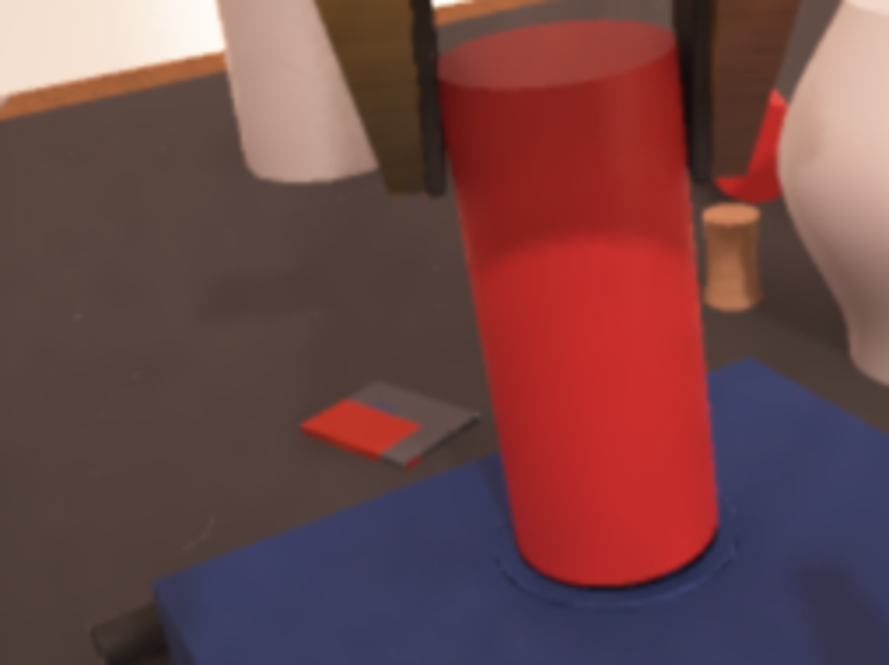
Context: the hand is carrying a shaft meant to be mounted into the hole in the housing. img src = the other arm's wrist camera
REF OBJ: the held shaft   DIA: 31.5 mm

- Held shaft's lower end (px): (617, 521)
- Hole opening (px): (616, 528)
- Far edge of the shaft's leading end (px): (612, 467)
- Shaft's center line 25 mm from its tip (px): (598, 382)
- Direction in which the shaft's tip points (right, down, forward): [0.10, 0.88, 0.47]
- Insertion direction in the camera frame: [0.05, 0.88, 0.46]
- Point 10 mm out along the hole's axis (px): (612, 475)
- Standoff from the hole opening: 2.8 mm
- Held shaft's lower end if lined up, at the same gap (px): (615, 514)
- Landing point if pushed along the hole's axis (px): (618, 536)
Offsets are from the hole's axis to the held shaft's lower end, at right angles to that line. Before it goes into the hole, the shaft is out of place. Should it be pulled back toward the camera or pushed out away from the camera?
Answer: Pushed out
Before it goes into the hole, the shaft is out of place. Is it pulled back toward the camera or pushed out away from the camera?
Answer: Pulled back
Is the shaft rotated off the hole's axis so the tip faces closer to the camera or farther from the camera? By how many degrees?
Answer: 1 degree farther
